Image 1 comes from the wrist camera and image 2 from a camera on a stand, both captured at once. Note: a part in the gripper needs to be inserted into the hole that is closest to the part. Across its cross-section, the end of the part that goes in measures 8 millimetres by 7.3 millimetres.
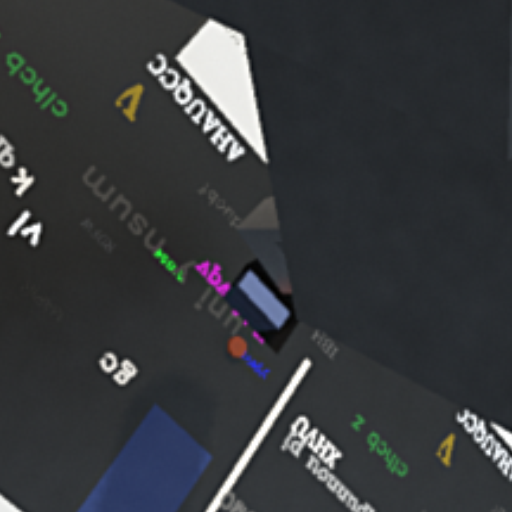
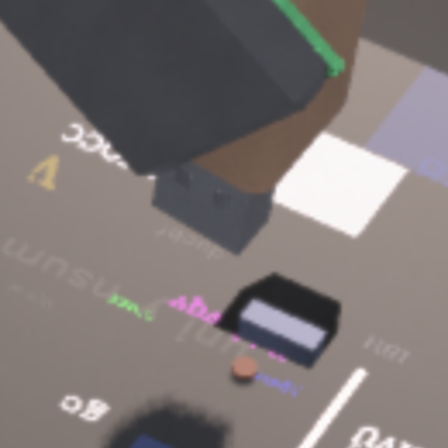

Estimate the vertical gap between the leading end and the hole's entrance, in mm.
8

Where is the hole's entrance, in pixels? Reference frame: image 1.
(269, 298)

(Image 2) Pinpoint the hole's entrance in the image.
(284, 317)

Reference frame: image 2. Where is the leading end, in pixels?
(220, 202)

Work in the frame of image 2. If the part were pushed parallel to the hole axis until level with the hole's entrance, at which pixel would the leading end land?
(209, 279)

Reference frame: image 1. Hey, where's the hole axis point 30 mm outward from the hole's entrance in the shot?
(484, 259)

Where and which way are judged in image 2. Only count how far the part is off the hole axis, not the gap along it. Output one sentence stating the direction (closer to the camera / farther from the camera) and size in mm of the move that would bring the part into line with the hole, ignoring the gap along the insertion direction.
Move it 3 mm closer to the camera.

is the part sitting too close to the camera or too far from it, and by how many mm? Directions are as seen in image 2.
too far from the camera, 3 mm

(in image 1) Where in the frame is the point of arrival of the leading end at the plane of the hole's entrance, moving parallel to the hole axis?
(227, 248)

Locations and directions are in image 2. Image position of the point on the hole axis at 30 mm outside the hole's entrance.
(329, 34)

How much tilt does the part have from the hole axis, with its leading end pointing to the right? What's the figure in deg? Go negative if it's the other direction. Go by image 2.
-1

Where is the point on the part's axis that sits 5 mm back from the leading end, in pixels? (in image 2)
(227, 163)

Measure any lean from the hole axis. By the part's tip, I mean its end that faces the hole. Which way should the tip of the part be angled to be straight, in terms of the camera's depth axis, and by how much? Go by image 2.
Toward the camera, 9°

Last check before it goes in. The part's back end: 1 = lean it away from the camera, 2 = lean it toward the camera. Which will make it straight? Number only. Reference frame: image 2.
1

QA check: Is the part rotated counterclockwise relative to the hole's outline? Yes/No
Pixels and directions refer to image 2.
No

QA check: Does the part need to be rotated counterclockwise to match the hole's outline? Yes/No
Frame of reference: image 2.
Yes

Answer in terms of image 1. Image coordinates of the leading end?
(281, 236)

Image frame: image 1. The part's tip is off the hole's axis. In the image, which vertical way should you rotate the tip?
Down

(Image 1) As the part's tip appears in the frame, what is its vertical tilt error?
Tip tilted up
